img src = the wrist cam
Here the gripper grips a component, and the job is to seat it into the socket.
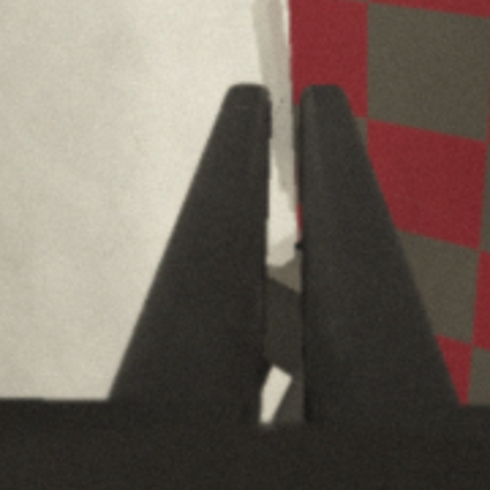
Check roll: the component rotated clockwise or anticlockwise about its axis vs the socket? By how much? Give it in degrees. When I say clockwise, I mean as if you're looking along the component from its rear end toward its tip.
Hard to tell from this view: somewhere between 1.0° anticlockwise and 44.0° anticlockwise. A closer look or another angle would help.
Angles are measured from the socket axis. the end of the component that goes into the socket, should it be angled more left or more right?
left
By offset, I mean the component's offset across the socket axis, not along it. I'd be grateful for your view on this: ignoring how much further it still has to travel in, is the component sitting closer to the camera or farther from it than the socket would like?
closer
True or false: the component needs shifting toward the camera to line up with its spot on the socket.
False
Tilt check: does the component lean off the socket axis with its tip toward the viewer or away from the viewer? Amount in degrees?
6.9° away
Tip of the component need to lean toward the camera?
Yes
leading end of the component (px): (295, 203)
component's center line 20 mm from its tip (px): (279, 90)
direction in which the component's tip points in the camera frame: [0.13, 0.82, 0.56]
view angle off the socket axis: 55.0°
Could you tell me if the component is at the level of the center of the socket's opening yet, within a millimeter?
no
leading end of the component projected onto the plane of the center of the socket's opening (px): (296, 262)
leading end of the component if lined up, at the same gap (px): (303, 184)
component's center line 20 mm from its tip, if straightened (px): (292, 81)
